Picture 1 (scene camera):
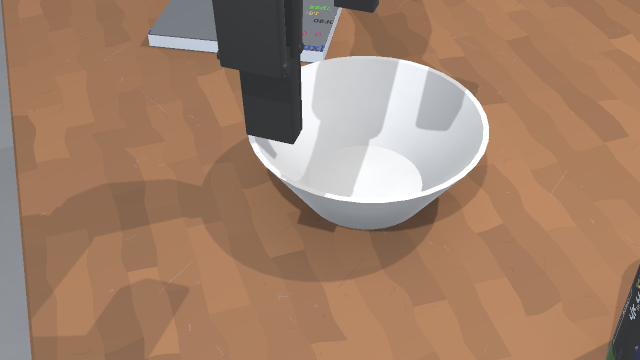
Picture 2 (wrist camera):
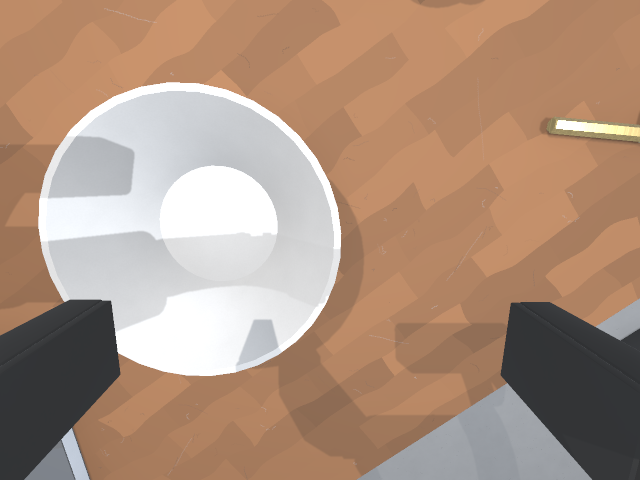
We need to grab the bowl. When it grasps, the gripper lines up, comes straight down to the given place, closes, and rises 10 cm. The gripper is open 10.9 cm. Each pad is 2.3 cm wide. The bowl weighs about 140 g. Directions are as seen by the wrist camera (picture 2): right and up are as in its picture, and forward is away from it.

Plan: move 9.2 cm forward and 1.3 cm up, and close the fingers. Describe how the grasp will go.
It swings in the fingers, since they grip too far from its center of mass.
